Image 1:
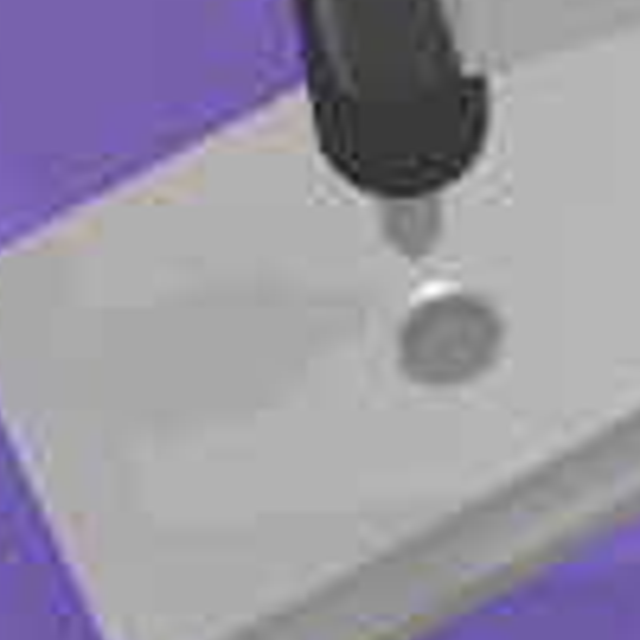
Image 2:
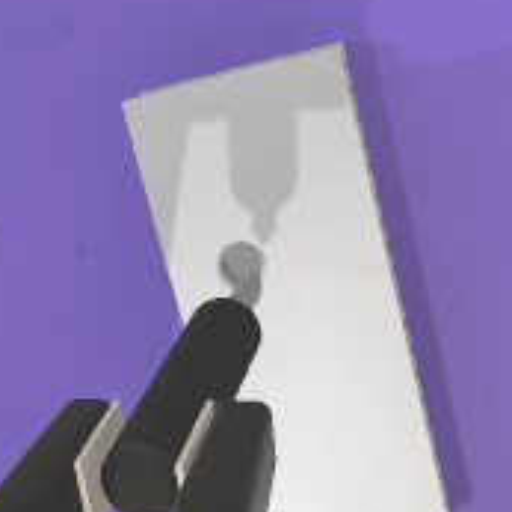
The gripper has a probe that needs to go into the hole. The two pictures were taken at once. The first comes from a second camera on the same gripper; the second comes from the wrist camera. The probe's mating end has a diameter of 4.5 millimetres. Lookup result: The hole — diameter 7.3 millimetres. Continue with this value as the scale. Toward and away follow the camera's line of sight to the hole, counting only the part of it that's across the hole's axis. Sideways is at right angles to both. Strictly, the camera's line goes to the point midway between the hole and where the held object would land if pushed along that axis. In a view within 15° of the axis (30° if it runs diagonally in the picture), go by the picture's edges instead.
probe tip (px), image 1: (415, 257)
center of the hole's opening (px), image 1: (446, 332)
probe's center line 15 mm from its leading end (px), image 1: (407, 178)
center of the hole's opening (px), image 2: (241, 266)
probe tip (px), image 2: (257, 273)
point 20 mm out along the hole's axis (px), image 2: (227, 296)
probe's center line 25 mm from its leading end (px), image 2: (225, 332)
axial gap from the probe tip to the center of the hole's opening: 6.8 mm
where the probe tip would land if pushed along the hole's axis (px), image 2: (261, 264)
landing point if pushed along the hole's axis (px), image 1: (430, 294)
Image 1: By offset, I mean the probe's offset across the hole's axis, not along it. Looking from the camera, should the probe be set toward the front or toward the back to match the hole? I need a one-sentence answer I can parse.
It should be set toward the front.
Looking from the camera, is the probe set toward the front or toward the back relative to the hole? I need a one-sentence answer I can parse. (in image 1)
It is set toward the back.
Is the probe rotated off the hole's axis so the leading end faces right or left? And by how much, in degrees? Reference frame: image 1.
6° left
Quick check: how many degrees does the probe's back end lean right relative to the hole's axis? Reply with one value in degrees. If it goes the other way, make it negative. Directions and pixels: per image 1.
6
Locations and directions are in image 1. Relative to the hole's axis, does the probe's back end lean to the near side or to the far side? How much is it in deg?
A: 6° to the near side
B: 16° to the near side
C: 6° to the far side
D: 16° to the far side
A
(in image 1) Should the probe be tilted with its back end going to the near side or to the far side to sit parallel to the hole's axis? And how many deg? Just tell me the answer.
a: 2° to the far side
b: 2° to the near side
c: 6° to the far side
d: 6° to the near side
c
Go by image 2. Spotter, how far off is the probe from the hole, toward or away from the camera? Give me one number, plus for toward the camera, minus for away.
+1.8 mm
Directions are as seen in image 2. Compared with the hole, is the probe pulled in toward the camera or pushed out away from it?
Pulled in
